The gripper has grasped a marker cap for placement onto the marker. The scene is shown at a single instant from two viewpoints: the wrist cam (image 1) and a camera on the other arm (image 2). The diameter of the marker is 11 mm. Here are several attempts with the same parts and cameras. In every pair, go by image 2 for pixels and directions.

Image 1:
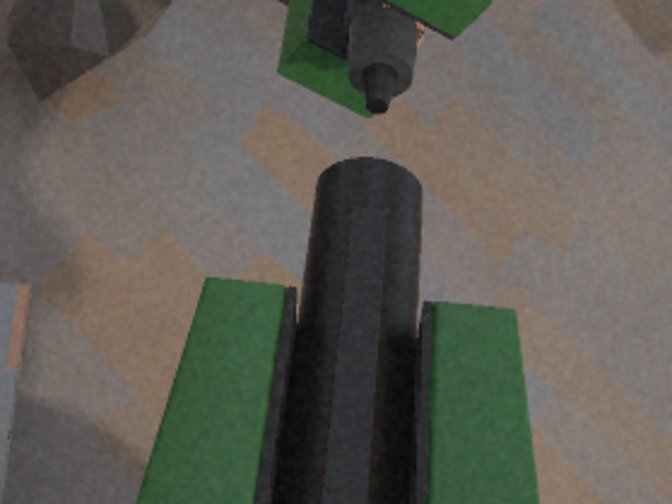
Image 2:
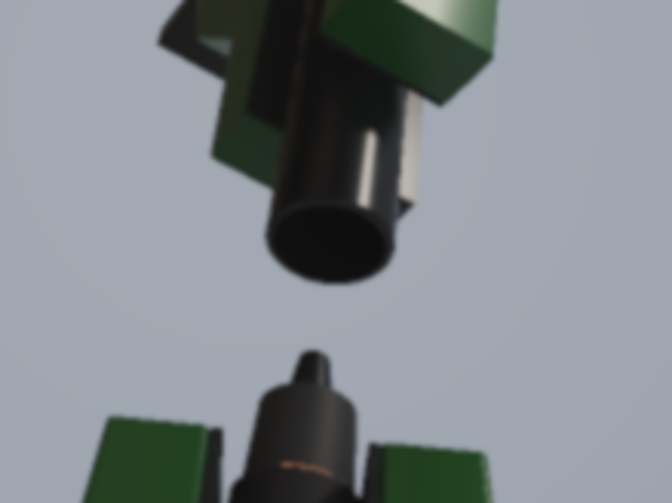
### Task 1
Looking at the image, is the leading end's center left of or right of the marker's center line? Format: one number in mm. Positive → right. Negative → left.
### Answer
0.0

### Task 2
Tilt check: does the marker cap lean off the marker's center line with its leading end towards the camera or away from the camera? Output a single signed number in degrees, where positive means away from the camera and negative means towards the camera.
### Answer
0

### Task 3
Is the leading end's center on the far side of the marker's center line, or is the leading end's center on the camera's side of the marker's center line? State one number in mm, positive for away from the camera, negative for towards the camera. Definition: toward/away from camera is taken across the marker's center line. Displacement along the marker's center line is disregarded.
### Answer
0.0

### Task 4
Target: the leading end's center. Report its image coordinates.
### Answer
(329, 244)

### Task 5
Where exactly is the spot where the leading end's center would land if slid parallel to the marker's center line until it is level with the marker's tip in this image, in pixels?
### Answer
(314, 359)

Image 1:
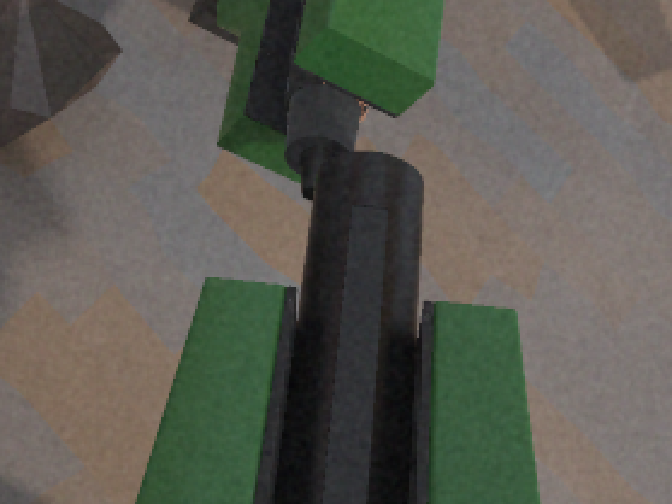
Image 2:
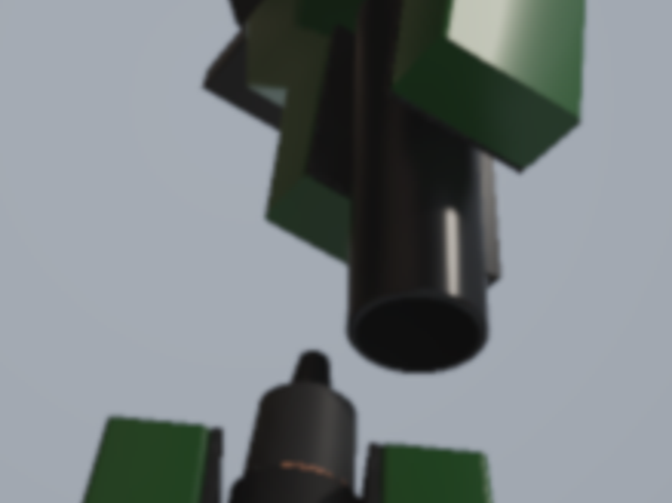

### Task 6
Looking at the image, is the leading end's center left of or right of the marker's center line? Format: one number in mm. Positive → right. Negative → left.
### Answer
10.1

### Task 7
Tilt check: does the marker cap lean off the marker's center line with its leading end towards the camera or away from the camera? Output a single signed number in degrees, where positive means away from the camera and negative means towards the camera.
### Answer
2

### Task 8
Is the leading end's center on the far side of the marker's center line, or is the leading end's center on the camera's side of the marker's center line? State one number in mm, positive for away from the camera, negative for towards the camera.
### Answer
-2.9

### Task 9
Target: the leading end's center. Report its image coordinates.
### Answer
(417, 335)

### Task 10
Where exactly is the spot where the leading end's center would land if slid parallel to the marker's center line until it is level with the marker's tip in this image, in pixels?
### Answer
(416, 353)
